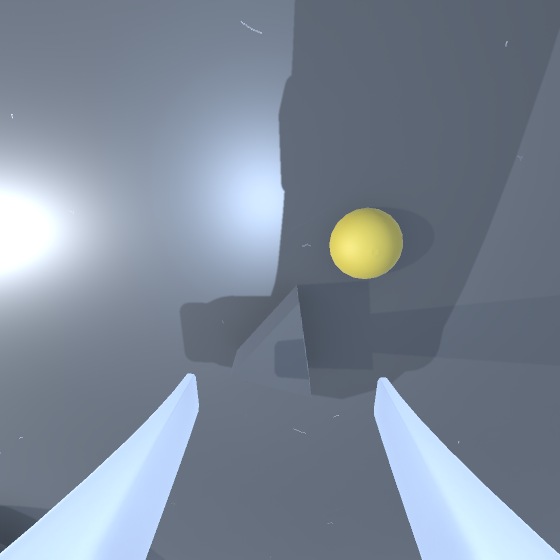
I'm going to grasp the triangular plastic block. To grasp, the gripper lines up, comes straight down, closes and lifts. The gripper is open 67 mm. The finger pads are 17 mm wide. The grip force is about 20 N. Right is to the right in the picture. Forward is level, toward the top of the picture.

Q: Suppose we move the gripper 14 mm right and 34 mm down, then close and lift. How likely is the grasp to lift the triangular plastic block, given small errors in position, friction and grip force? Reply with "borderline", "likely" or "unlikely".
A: unlikely

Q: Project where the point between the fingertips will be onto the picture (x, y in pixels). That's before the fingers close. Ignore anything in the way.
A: (315, 343)

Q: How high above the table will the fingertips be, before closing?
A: 8 mm

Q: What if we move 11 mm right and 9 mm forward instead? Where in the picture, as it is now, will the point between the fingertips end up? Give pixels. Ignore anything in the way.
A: (317, 374)

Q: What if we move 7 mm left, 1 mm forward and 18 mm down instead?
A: (270, 361)

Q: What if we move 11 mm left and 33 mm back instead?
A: (259, 456)

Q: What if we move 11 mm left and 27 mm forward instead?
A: (254, 328)
